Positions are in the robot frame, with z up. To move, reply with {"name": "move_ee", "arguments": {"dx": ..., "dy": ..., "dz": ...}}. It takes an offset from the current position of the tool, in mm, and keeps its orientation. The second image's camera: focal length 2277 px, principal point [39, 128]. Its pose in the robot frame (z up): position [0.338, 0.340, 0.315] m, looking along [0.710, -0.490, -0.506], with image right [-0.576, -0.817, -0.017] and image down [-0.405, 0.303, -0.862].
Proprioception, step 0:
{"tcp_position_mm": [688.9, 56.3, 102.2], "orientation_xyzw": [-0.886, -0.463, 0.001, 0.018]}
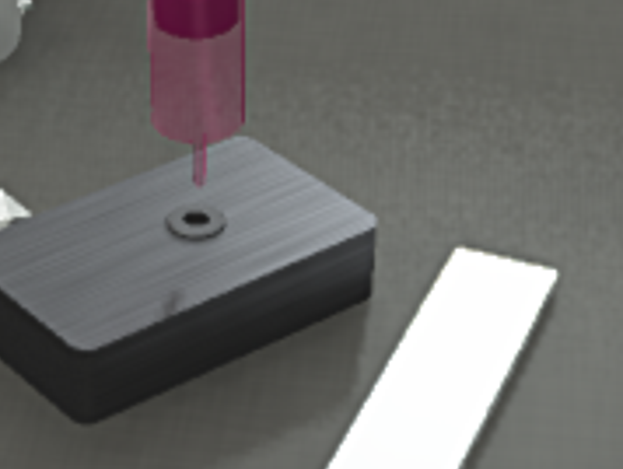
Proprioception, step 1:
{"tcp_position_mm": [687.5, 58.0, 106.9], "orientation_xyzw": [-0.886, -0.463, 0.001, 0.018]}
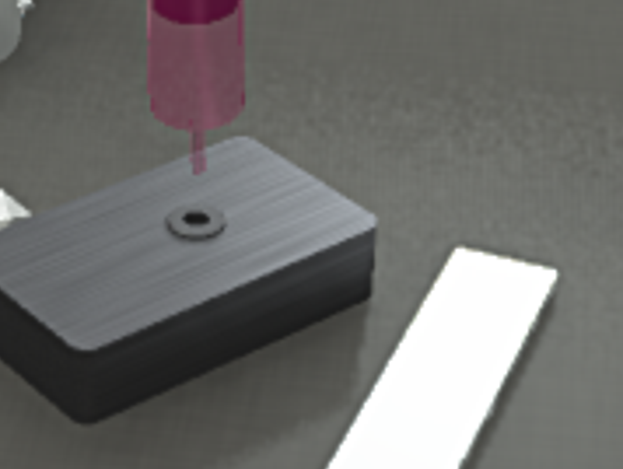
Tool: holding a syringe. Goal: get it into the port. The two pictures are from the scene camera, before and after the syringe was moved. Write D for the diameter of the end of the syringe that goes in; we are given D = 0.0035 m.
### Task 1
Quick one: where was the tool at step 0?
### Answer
[688.9, 56.3, 102.2]
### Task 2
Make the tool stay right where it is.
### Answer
{"name": "move_ee", "arguments": {"dx": 0.0, "dy": 0.0, "dz": 0.0}}
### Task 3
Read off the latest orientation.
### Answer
[-0.886, -0.463, 0.001, 0.018]
